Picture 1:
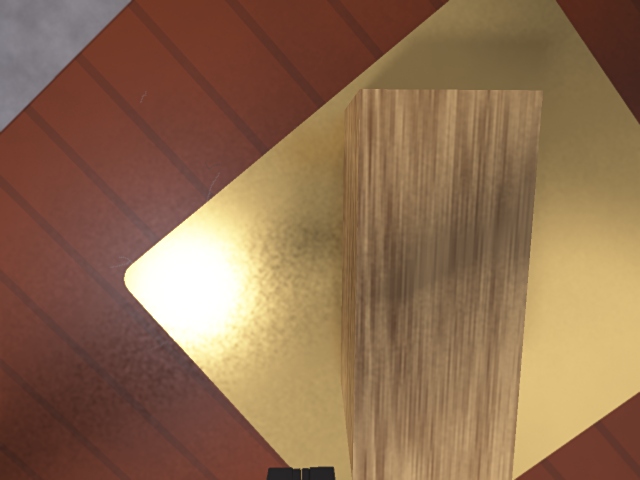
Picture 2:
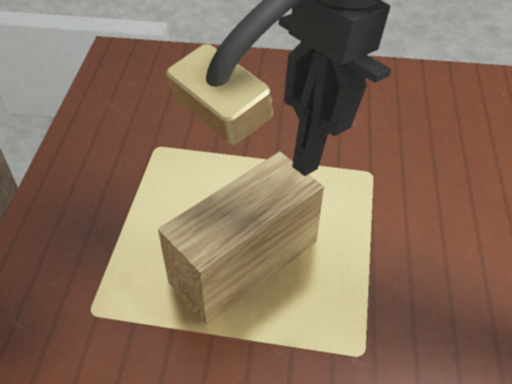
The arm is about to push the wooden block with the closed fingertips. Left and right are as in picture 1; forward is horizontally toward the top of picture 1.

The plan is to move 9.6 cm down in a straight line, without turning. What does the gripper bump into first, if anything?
Nothing
